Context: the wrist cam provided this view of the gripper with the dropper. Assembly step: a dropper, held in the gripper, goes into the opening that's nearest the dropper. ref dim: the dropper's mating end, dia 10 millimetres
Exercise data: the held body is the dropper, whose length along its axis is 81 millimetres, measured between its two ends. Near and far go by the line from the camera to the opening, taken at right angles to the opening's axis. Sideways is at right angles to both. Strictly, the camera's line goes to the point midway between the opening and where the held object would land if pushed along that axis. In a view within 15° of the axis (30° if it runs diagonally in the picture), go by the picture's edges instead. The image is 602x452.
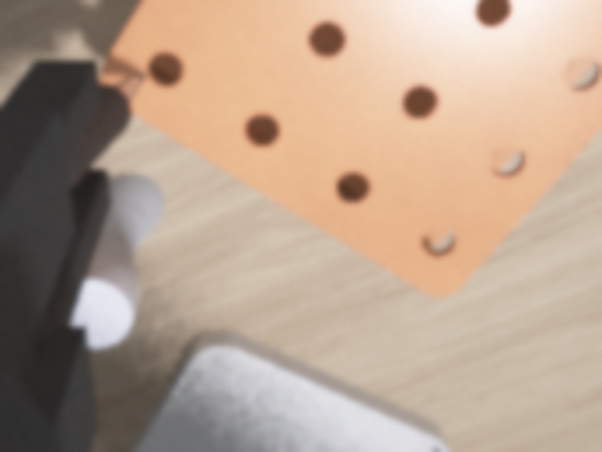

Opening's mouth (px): [165, 69]
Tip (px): [142, 74]
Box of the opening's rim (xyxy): [146, 51, 184, 87]
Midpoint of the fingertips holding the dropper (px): [73, 135]
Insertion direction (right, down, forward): [0.00, -0.39, 0.92]
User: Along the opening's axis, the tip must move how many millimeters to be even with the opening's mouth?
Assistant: Hard to tell from this far: roughly 0 to 15 mm. A closer look would settle it.
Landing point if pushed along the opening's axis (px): [143, 74]
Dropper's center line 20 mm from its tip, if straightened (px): [131, 98]
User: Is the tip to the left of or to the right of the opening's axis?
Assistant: Left
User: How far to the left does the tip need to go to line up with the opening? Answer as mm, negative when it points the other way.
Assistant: -5
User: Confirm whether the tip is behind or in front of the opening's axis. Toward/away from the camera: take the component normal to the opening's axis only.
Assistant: Behind
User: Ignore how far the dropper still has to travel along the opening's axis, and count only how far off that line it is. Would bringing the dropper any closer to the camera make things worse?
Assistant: No
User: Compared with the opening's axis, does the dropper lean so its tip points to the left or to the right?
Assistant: Right
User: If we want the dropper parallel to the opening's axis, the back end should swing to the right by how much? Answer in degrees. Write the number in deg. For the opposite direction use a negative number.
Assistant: 7.8
